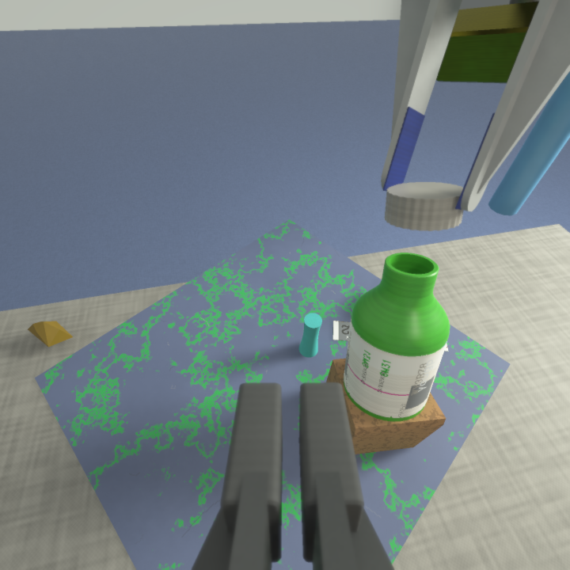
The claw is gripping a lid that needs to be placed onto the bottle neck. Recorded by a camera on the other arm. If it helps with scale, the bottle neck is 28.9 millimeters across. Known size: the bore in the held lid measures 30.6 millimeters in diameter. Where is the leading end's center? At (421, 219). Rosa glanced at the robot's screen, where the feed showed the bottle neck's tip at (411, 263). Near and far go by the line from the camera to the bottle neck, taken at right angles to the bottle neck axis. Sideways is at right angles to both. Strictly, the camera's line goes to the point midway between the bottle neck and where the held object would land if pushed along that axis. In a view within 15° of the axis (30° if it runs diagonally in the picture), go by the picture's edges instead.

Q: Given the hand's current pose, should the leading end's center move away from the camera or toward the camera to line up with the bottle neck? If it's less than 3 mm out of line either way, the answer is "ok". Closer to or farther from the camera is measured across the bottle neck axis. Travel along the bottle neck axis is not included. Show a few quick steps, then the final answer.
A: Leading end at (421, 219), bottle neck at (411, 263)
Gap along the axis ≈ 27.7 mm
Pushed straight on, it lands at (410, 267)
Its miss has a component of 3.5 px toward the camera
Scale that way ≈ 0.82 px/mm
Offset = 3.5 / 0.82 = 4.3 mm
Answer: Away
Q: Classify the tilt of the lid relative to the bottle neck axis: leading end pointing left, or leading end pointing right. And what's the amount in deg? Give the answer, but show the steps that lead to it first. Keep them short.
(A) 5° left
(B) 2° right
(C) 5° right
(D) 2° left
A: Leading end at (421, 219)
10 mm back along its center line: (424, 199)
If it were straight, that would be at (425, 199)
The difference has a component of 1.7 px left
At about 2.19 px/mm, that's 1.7 / 2.19 = 0.8 mm
Its back end leans asin(0.8 / 10) = 5° that way, so its leading end points right
Answer: C
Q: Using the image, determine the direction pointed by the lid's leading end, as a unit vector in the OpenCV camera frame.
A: [0.07, 0.88, 0.48]
